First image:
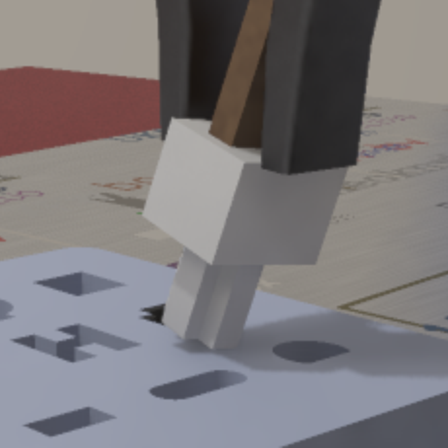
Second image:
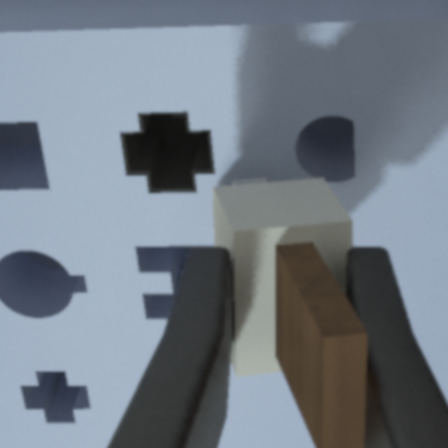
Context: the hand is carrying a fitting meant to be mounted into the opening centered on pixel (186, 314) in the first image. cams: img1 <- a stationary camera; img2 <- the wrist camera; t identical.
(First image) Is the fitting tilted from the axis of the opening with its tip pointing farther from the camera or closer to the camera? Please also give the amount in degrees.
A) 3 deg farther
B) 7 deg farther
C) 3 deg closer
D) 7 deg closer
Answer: B
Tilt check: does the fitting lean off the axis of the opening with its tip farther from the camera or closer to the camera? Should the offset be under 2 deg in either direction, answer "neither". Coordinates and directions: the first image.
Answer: Farther
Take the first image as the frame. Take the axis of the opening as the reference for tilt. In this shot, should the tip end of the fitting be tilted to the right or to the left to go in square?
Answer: It should be tilted to the right.
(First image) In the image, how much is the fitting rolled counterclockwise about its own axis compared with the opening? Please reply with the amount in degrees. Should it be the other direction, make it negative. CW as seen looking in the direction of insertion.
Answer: -4
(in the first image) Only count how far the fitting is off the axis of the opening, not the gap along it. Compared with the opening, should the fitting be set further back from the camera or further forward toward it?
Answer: Further back
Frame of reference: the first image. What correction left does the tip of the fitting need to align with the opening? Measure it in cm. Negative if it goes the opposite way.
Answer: +0.23
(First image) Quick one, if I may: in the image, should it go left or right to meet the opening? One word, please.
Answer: left
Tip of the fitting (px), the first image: x=199, y=330
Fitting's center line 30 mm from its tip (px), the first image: x=250, y=171
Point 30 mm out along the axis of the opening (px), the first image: x=183, y=153
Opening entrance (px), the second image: x=167, y=153
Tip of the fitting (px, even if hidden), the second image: x=248, y=212
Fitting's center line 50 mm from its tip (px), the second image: x=317, y=346
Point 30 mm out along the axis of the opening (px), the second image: x=139, y=246
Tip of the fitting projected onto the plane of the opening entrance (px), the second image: x=249, y=205
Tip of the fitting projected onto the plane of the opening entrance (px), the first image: x=199, y=343
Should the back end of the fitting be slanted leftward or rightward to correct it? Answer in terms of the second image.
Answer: It should be slanted leftward.
